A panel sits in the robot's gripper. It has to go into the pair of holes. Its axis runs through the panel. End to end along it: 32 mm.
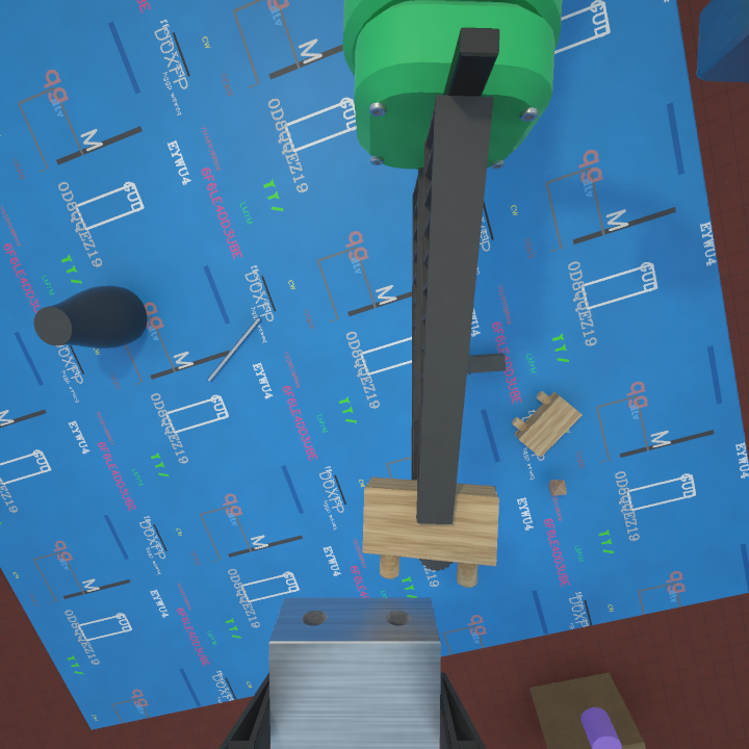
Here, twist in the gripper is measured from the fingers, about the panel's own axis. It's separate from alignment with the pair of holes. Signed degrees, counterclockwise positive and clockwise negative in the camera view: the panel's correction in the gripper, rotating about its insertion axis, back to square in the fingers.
9°

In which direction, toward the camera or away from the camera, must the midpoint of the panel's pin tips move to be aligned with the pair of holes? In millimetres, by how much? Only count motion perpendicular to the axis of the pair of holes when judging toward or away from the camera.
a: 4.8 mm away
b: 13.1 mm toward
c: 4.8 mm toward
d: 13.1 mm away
b

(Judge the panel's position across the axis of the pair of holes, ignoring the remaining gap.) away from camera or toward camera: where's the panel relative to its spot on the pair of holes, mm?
away from camera, 13.1 mm

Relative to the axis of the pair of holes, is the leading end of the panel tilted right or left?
Left

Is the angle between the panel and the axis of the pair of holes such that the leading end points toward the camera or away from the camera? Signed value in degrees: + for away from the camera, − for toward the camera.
-2

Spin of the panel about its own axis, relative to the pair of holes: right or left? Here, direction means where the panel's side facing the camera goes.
Left

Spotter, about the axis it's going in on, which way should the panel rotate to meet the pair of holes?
Counterclockwise
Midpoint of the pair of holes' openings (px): (356, 617)
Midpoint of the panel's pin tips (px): (427, 579)
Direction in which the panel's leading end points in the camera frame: [-0.03, 1.00, 0.04]
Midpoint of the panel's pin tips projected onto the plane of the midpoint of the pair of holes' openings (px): (427, 596)
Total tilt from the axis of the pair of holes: 3°
